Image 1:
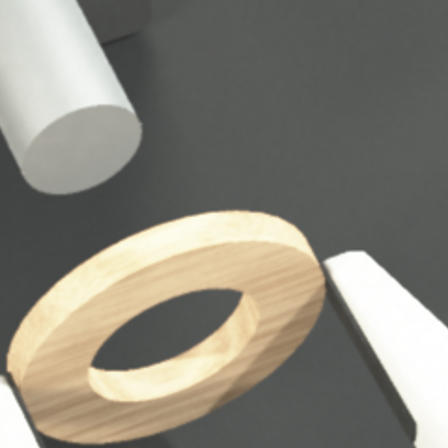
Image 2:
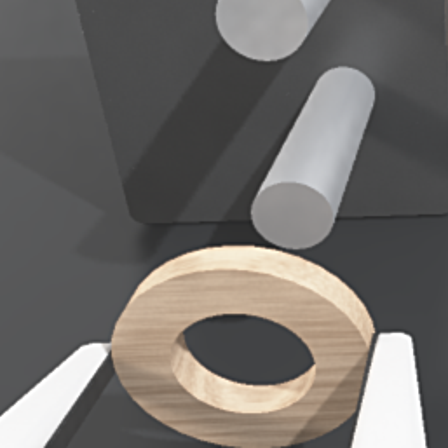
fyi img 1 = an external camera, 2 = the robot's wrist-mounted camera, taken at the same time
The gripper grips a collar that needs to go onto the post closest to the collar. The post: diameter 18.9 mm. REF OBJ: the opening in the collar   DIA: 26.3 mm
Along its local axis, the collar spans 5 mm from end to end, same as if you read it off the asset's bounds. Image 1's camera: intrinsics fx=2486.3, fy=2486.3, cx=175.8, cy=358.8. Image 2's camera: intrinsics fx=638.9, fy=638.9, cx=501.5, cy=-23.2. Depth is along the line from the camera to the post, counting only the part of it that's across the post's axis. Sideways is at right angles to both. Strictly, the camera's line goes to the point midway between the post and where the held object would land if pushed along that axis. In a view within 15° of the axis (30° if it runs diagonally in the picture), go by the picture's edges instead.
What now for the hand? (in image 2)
Swing the collar's back end 3° nearer to the camera, pivoting on its leading end. Move the collar 4.1 mm nearer to the camera. Then slide it straight on.
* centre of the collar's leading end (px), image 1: (160, 316)
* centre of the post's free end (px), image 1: (82, 150)
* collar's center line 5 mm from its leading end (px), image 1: (173, 343)
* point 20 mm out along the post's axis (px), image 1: (132, 250)
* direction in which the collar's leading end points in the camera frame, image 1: [-0.38, -0.79, 0.48]
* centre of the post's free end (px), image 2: (292, 216)
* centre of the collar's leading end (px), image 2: (253, 339)
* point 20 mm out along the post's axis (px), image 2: (263, 282)
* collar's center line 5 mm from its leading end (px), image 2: (244, 363)
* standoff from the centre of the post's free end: 29.2 mm
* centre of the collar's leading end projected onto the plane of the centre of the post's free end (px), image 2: (296, 232)
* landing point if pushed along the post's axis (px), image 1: (86, 169)
